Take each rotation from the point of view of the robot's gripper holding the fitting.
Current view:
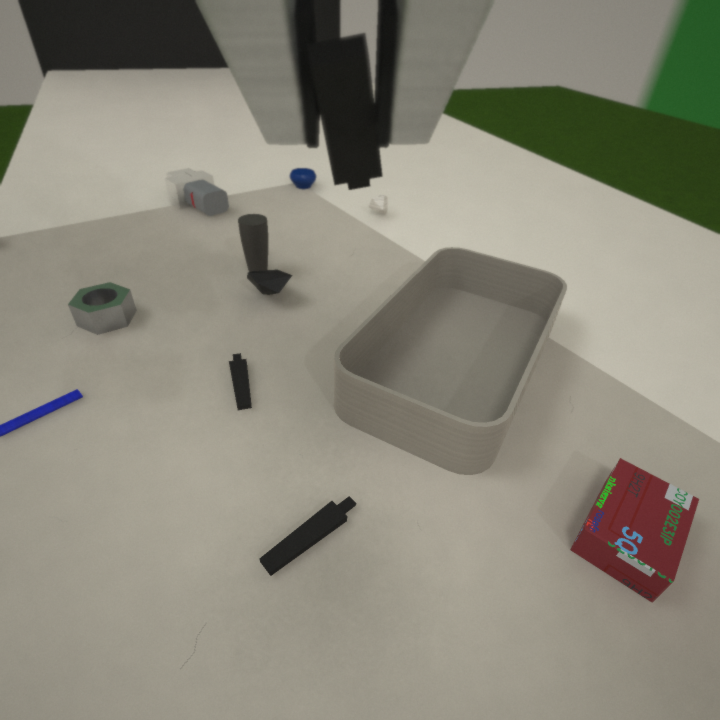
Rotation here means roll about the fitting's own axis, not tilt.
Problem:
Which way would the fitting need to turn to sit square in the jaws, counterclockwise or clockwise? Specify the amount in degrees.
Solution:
Clockwise, 8.4 deg

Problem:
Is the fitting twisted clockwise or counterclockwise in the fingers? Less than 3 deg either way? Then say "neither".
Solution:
Counterclockwise
